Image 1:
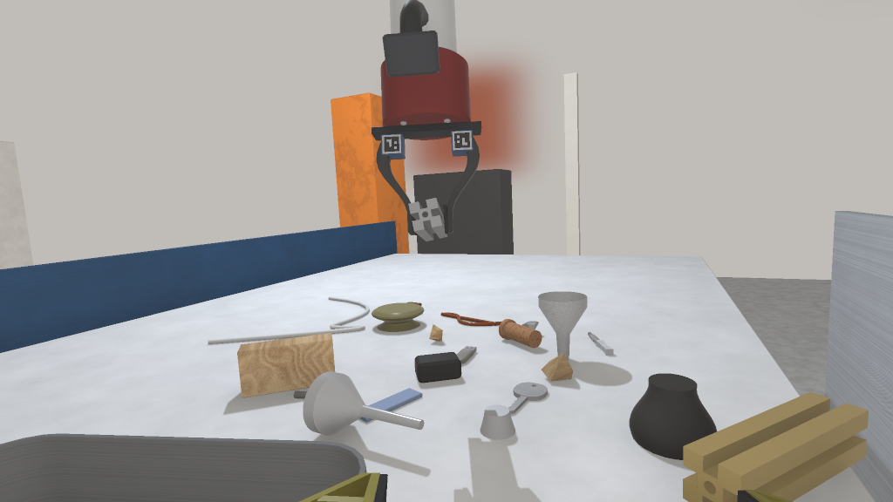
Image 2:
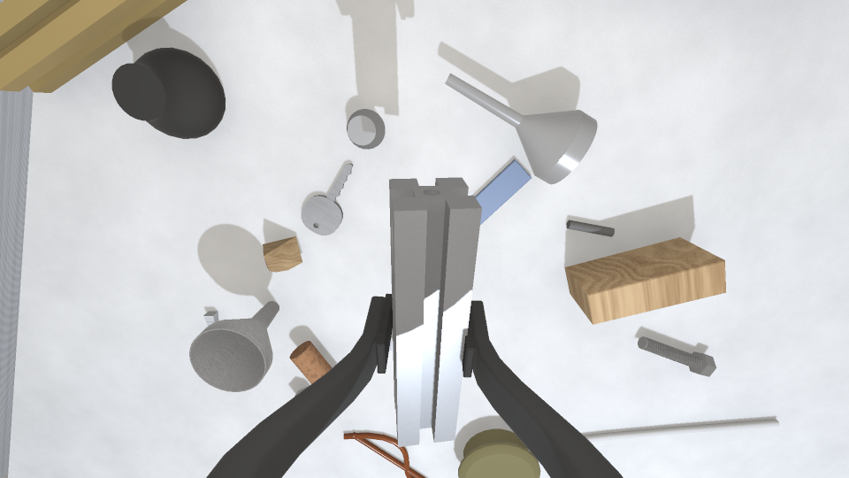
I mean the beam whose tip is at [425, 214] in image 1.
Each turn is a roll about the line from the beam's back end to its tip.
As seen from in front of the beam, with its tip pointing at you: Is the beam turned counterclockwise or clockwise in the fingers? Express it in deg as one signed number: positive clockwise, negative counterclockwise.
-10

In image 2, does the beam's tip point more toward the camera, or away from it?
Toward

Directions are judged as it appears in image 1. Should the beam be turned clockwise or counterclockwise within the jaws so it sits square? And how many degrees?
Clockwise, 10°
